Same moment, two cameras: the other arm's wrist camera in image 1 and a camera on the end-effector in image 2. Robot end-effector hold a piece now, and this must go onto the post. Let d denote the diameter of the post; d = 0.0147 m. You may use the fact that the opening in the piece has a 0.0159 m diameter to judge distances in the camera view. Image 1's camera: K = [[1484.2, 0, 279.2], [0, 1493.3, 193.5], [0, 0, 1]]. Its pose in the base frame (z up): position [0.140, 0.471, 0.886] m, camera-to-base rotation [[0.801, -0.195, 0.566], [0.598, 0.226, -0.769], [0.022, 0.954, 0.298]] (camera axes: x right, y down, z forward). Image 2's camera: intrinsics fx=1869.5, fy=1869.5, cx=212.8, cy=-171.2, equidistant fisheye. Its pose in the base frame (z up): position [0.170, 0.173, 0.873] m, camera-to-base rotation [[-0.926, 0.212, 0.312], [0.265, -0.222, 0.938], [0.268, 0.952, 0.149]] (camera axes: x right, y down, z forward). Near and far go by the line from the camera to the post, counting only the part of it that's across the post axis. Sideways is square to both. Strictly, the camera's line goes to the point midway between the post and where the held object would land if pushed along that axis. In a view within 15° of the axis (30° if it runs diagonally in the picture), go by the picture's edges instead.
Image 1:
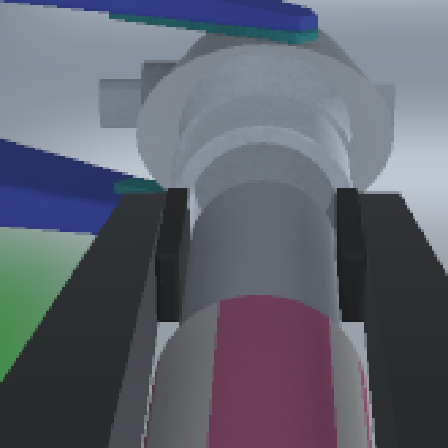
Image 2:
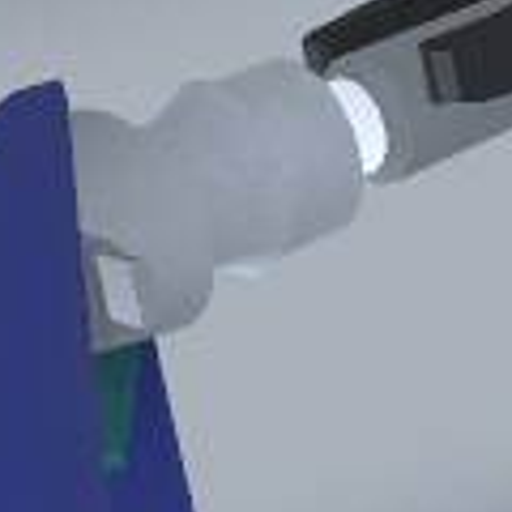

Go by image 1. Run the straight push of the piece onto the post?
Yes. It's lined up and straight, so push it straight on.
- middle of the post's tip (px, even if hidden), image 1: (263, 240)
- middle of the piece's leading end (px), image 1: (263, 212)
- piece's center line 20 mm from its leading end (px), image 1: (264, 146)
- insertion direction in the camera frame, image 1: [0.00, 0.38, -0.92]
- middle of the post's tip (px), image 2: (351, 126)
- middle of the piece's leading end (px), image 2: (302, 146)
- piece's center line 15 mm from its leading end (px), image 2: (187, 192)
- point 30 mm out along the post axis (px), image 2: (121, 220)
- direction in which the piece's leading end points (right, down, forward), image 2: [0.79, -0.22, 0.58]
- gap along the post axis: 6.9 mm
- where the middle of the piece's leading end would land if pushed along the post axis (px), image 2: (352, 125)
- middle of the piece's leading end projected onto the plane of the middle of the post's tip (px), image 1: (262, 239)

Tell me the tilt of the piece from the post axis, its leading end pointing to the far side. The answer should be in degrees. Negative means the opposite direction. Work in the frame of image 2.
0
